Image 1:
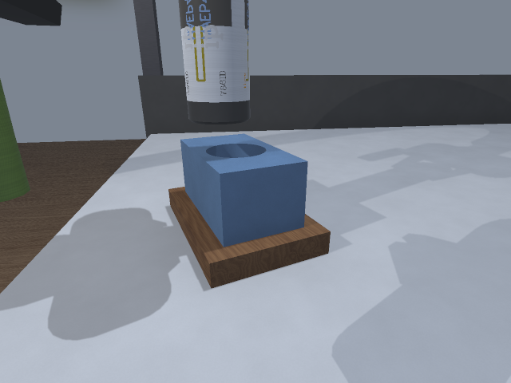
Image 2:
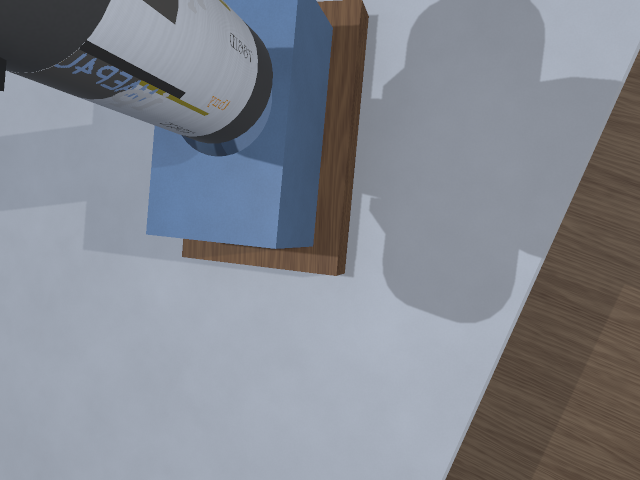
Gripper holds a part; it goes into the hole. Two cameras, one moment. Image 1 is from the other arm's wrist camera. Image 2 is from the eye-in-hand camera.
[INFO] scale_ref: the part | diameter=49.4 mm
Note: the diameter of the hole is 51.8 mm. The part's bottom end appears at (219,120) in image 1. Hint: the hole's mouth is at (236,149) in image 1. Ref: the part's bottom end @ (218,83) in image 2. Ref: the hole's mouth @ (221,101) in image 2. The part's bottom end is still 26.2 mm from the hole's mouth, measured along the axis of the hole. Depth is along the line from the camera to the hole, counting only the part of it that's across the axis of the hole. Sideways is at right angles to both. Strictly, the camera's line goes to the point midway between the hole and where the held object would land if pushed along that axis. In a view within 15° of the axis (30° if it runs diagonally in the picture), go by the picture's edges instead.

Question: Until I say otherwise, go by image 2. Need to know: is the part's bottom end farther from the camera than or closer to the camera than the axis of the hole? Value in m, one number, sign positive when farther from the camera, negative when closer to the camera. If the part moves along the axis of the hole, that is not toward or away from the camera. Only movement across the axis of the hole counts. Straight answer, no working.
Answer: -0.0119
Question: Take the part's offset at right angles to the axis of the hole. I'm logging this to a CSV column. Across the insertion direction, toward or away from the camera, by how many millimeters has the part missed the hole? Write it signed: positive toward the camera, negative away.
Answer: 11.9
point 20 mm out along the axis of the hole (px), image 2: (198,88)
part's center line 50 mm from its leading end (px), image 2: (136,31)
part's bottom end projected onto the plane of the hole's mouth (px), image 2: (246,101)
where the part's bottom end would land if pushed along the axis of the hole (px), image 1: (221,151)
